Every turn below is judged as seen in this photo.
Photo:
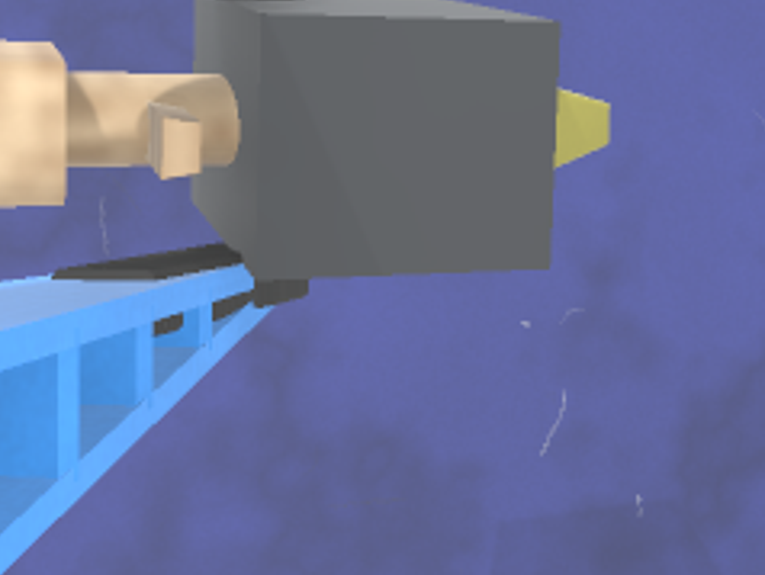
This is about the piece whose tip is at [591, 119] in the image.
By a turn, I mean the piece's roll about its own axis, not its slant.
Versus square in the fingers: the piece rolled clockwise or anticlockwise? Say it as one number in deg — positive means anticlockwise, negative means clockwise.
-7
